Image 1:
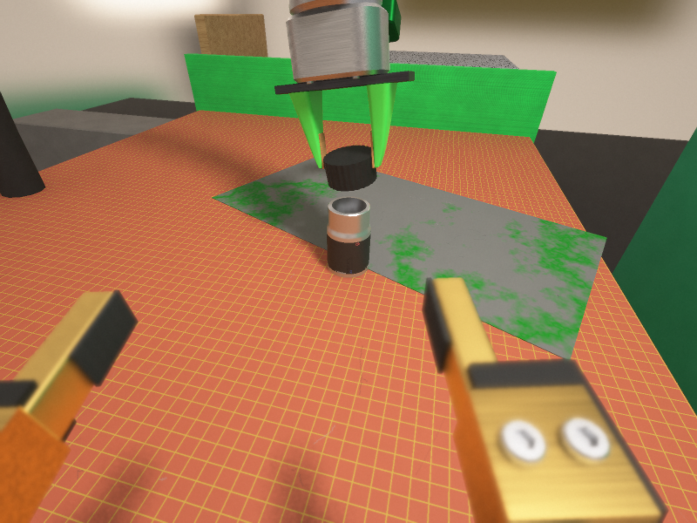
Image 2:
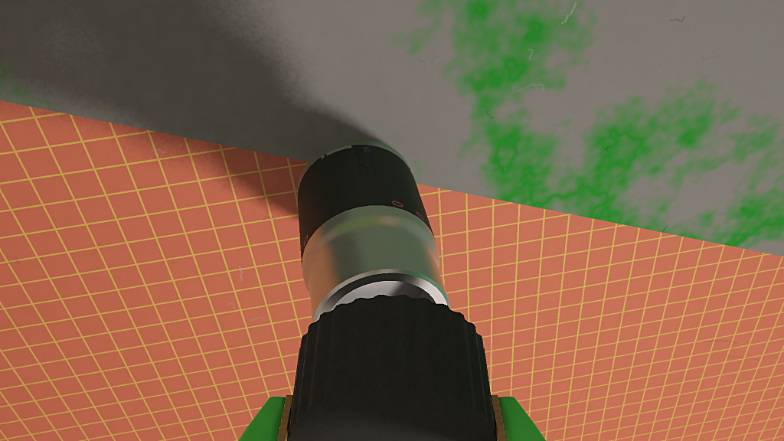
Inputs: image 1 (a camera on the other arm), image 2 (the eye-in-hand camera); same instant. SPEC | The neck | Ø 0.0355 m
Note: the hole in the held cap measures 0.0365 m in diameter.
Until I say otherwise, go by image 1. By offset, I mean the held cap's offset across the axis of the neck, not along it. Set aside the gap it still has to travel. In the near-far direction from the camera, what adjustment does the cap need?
Move it nearer the camera.
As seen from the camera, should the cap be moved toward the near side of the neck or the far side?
near
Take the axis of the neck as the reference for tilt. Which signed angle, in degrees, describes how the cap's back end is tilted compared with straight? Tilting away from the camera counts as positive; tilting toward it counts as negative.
-2.1°
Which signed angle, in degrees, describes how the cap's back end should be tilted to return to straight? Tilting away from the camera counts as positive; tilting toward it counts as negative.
+2.1°
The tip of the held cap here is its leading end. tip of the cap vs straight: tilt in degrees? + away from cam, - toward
+2.1°
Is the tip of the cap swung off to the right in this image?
Yes.
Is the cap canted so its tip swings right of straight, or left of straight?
Right
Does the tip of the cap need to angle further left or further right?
Further left
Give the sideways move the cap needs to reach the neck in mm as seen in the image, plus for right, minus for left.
-2.2 mm
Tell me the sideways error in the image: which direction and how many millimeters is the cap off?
Right, 2.2 mm
